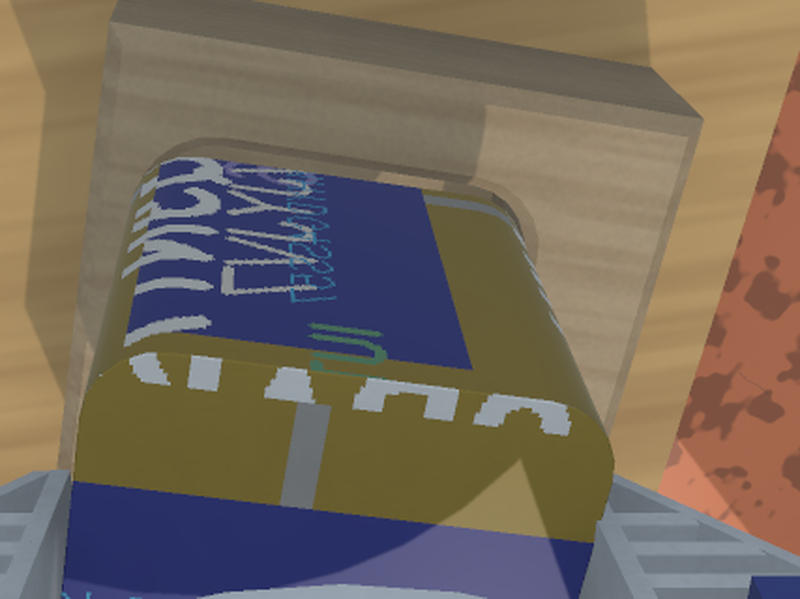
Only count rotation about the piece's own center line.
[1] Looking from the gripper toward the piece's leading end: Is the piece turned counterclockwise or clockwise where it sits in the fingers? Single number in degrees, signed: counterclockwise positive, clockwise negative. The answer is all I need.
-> -9
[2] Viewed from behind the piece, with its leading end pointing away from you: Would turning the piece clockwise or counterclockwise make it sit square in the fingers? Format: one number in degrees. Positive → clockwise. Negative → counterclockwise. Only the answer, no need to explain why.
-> -9
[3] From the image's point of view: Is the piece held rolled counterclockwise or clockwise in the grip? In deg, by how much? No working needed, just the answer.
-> clockwise, 9°
